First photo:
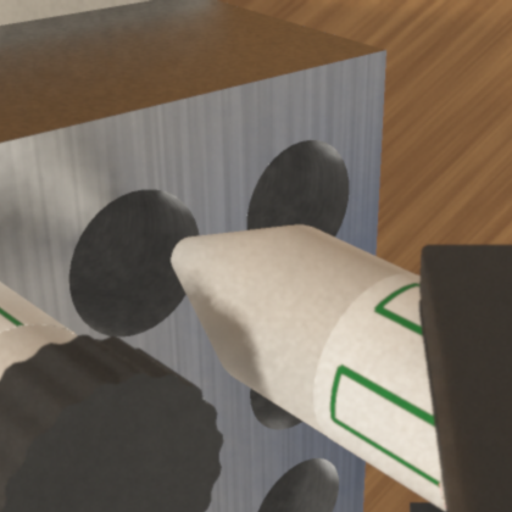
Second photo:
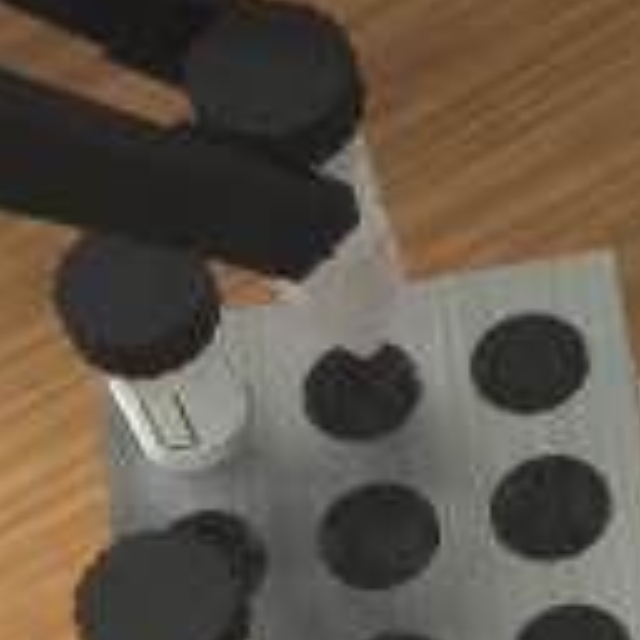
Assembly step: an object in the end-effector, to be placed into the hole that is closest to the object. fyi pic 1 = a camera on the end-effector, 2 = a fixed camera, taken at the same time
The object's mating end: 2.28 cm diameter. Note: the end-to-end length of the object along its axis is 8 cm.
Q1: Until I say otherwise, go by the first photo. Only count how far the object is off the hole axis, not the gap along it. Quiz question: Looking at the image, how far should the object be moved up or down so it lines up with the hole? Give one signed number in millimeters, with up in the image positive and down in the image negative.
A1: -4.8 mm
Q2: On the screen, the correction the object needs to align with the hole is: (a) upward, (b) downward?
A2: (b) downward
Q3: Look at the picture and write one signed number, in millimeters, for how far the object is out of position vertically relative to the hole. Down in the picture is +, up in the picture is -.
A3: -4.8 mm
